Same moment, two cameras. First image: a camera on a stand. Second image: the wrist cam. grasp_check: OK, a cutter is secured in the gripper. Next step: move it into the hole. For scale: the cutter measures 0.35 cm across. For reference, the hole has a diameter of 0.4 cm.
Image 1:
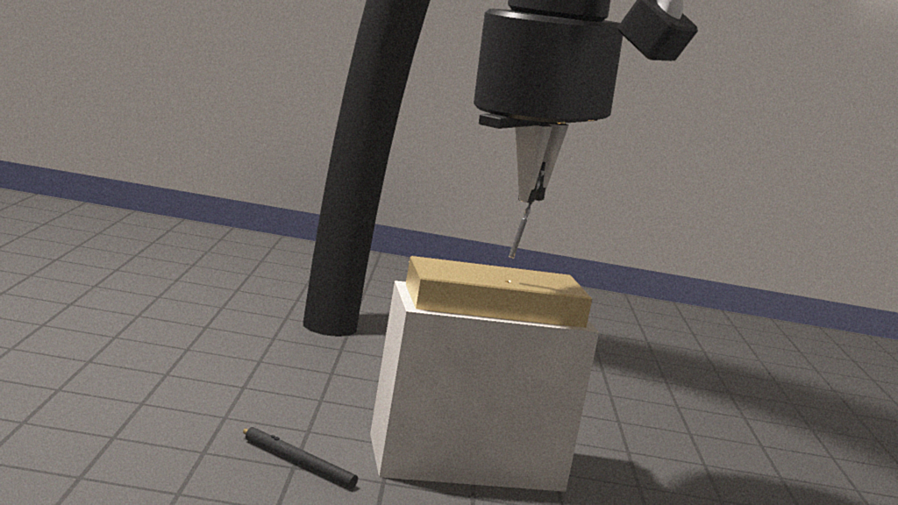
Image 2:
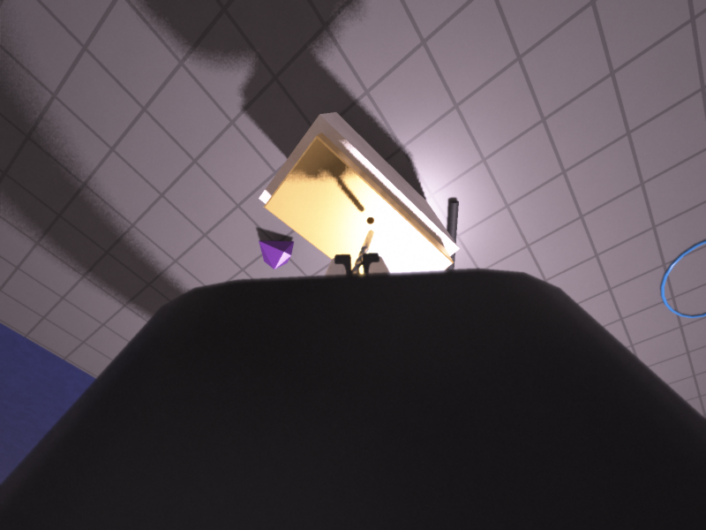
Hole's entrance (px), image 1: (508, 281)
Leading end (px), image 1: (511, 257)
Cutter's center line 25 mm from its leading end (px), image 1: (524, 218)
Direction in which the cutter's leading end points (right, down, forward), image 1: [-0.32, 0.93, 0.17]
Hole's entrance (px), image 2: (370, 220)
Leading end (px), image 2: (371, 232)
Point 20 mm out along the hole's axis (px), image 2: (371, 234)
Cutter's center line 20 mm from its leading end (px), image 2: (366, 245)
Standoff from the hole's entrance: 15 mm
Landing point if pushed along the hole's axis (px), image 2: (370, 222)
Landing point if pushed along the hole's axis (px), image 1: (506, 281)
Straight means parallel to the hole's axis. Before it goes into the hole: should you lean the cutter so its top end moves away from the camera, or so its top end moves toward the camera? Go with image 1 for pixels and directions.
toward
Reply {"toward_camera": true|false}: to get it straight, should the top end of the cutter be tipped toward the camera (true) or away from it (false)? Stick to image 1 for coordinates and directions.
{"toward_camera": true}
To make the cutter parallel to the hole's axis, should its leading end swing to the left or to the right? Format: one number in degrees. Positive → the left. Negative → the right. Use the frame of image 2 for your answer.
8
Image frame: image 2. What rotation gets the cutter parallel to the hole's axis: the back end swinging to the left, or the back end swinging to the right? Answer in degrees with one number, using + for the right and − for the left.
8
